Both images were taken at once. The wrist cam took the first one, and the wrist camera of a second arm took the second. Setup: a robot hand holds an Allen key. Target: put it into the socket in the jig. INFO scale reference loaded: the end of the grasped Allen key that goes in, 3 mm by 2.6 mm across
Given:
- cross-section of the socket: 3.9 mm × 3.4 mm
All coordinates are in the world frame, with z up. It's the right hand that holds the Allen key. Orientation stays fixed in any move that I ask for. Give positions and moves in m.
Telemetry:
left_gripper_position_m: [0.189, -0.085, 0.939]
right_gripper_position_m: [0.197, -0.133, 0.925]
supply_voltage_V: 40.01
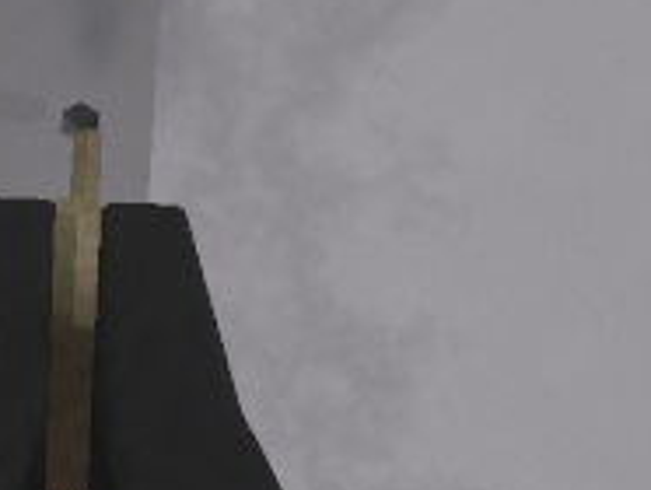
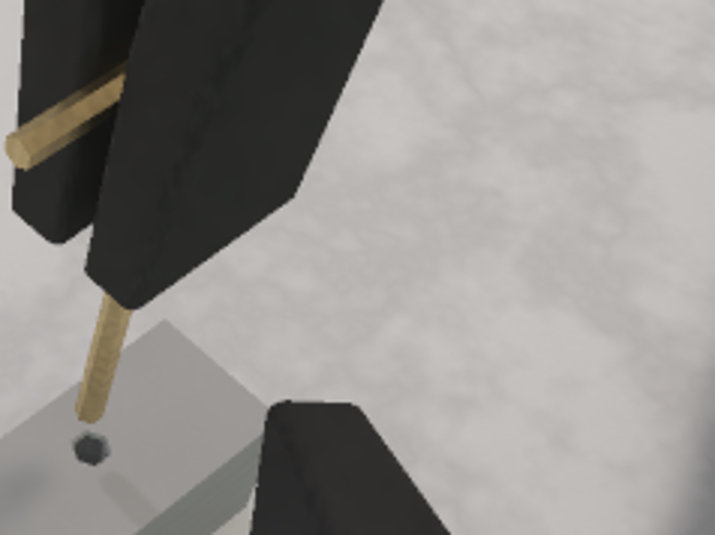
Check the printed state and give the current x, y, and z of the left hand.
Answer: [0.189, -0.085, 0.939]
